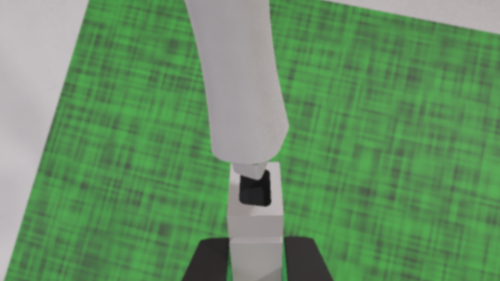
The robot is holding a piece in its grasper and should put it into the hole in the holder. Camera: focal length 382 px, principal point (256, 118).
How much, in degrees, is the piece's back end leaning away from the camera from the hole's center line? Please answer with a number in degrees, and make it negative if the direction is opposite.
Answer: 0
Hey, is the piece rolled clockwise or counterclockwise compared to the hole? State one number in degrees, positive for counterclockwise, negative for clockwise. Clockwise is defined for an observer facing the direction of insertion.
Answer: -19
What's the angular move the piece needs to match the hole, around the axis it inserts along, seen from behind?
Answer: 19 degrees counterclockwise
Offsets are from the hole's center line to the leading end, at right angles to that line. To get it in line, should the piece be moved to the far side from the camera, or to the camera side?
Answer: To the far side from the camera, 6 mm.
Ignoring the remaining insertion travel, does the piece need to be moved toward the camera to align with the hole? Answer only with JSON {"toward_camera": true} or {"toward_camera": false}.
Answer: {"toward_camera": false}
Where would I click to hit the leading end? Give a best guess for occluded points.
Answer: (254, 159)
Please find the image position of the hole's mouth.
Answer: (255, 187)
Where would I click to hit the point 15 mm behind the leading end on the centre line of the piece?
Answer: (242, 82)
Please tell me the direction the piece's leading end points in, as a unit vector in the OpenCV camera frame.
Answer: [0.12, 0.81, 0.57]
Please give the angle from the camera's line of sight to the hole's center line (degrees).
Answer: 45
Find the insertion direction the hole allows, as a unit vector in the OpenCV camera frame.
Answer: [0.02, 0.82, 0.58]
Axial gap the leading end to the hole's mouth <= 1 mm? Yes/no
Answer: no
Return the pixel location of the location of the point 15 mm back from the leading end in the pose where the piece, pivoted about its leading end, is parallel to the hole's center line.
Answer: (252, 81)
